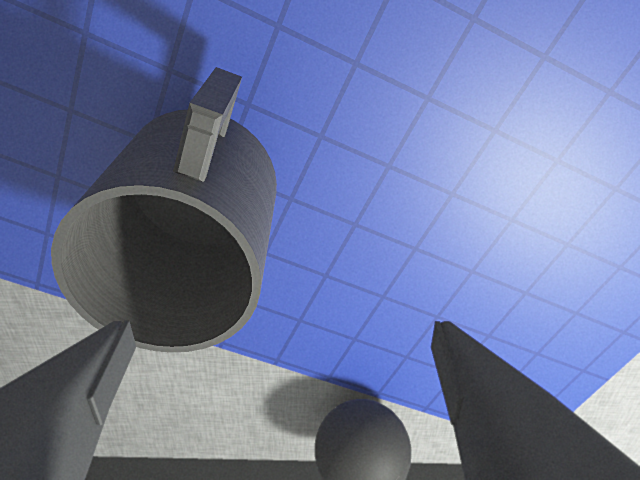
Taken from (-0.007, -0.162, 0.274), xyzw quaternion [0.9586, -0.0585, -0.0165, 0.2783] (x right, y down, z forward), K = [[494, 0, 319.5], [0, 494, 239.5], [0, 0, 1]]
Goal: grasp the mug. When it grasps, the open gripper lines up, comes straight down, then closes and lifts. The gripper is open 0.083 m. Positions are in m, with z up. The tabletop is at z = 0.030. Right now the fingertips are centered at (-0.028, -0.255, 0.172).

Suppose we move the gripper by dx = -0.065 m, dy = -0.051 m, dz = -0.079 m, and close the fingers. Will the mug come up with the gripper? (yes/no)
no

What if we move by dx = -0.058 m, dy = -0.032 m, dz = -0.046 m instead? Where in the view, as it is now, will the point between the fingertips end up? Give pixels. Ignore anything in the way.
(159, 324)

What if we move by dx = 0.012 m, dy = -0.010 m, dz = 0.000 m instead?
(331, 355)

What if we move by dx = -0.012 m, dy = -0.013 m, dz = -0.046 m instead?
(264, 276)

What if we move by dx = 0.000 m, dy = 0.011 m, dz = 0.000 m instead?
(275, 301)

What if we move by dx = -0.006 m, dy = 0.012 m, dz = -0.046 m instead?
(269, 217)

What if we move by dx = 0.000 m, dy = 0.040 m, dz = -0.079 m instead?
(279, 106)

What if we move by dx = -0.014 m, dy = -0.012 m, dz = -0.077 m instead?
(264, 230)
